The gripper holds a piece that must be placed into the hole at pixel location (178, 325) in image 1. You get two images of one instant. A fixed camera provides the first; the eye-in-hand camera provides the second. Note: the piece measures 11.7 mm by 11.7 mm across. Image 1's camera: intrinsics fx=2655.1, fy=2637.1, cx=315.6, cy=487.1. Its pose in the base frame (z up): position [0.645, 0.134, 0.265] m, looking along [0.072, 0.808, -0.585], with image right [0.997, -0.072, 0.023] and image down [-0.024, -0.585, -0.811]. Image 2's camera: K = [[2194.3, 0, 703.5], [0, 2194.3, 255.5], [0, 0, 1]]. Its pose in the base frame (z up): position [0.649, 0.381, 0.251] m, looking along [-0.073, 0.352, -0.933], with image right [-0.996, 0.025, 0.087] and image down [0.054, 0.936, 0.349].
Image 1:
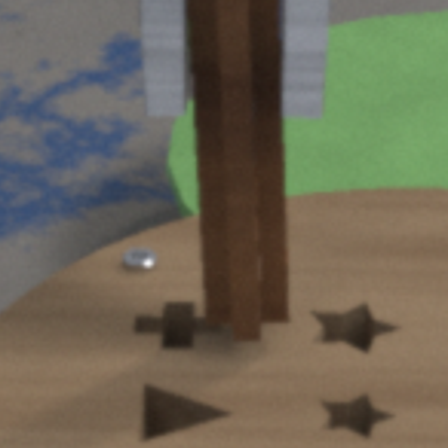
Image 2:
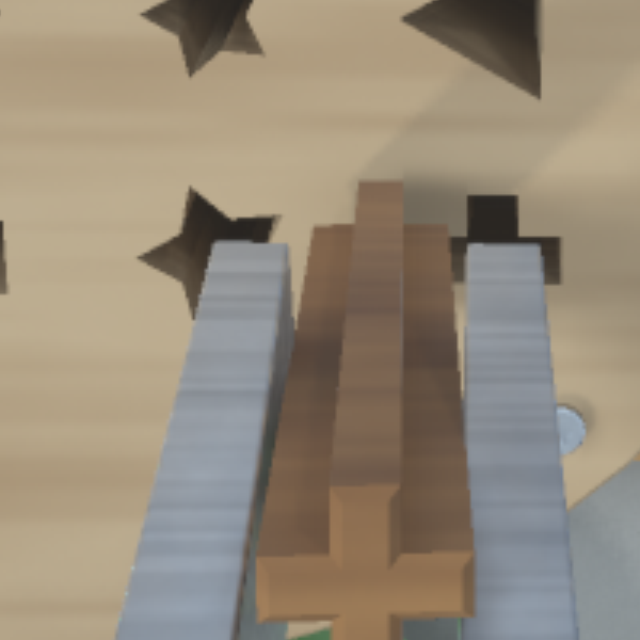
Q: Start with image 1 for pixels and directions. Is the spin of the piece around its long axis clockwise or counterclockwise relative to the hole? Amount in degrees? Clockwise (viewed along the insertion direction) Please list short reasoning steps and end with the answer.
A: Across its tip, its midline runs from (210, 319) to (284, 318)
Matched to the hole, that would run from (210, 319) to (284, 318)
So it's rolled about 0°
Answer: 0°
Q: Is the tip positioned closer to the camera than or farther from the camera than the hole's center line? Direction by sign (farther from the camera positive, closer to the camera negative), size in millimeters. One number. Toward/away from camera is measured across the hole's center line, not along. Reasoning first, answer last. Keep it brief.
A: Image 1: tip at (247, 318), hole at (178, 325)
Image 2: tip at (381, 243), hole at (492, 260)
Let g be the gap along the axis, d the offset away from image 1's camera, and s the offset to the right in image 1
s ≈ 9.7 mm
In image 1 it looks 0.8 mm out along the axis: 0.85 g + 0.53 d - 0.01 s = 0.8
In image 2 it looks -1.4 mm out along the axis: 0.35 g + 0.94 d + 0.02 s = -1.4
Solving: g = 2.8 mm, d = -2.7 mm
Answer: -2.7
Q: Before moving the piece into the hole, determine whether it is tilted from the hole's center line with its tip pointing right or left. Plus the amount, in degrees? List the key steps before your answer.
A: Tip at (247, 318)
30 mm back along its center line: (239, 141)
If it were straight, that would be at (249, 128)
The difference has a component of 9.6 px left
At about 7.56 px/mm, that's 9.6 / 7.56 = 1.3 mm
Its tail end leans asin(1.3 / 30) = 2° that way, so its tip points right
Answer: Right, 2°
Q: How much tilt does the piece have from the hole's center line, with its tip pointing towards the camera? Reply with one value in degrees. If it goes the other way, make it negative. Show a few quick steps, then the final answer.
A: If it were straight, the piece would be seen about 58° from end-on
It's seen about 52° from end-on
Its tail end leans 58 - 52 = 6° closer to the camera, so its tip points farther from the camera
Answer: -6
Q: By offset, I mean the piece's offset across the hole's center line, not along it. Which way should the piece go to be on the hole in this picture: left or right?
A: left
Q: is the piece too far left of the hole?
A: no
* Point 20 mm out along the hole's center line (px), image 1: (177, 201)
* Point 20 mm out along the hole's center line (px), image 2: (492, 346)
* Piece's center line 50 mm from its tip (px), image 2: (373, 424)
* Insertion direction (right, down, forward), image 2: [-0.09, -0.35, 0.93]
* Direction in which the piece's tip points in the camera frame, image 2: [-0.13, -0.24, 0.96]
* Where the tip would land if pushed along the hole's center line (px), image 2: (382, 233)
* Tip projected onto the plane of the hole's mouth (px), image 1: (247, 335)
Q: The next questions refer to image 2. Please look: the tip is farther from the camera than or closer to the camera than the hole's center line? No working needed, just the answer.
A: Closer
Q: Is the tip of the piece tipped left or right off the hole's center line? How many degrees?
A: Left, 2°
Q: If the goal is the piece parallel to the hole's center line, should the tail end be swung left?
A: Yes
